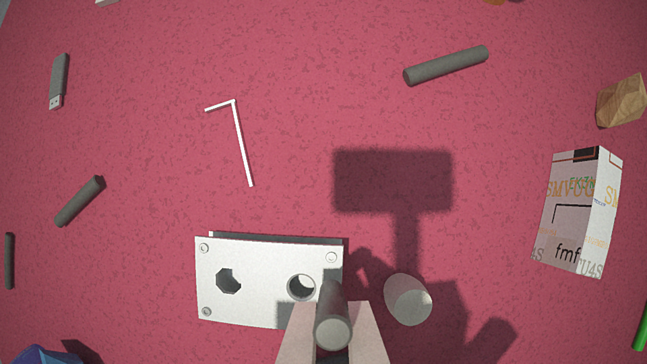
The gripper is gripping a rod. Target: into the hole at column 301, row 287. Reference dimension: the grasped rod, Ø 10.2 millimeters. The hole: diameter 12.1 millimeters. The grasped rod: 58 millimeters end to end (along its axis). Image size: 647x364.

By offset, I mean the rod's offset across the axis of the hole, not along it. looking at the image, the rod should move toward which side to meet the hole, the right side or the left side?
the left side
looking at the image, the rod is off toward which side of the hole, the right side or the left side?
the right side
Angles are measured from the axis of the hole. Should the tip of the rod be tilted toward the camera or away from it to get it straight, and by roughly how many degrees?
Toward the camera, 7.6°
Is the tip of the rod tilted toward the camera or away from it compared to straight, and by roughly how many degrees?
Away from the camera, 7.6°
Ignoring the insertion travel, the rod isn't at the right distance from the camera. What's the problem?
It's too close to the camera.
